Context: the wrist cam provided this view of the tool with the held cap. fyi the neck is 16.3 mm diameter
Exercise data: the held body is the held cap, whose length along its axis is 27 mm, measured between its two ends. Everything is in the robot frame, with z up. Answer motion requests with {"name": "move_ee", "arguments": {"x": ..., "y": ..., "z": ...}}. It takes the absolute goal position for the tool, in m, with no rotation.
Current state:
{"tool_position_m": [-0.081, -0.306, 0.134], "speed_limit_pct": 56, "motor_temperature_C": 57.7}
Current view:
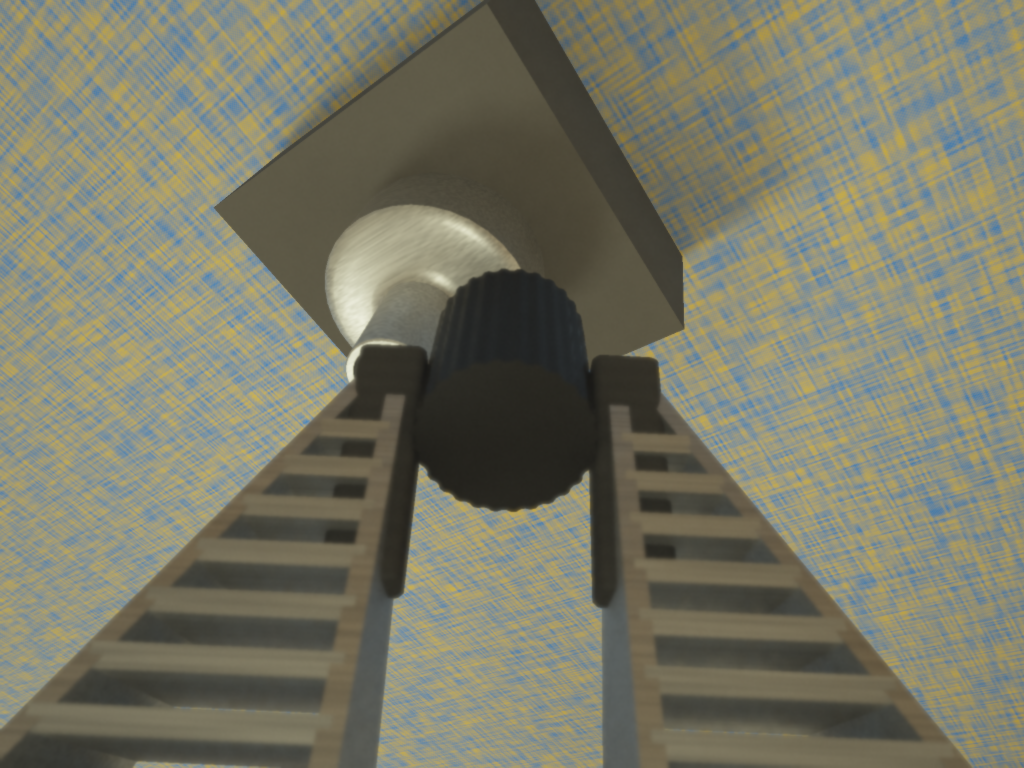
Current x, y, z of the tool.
[-0.081, -0.306, 0.134]
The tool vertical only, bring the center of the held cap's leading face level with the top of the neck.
{"name": "move_ee", "arguments": {"x": -0.081, "y": -0.306, "z": 0.129}}
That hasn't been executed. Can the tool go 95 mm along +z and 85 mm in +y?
{"name": "move_ee", "arguments": {"x": -0.081, "y": -0.221, "z": 0.229}}
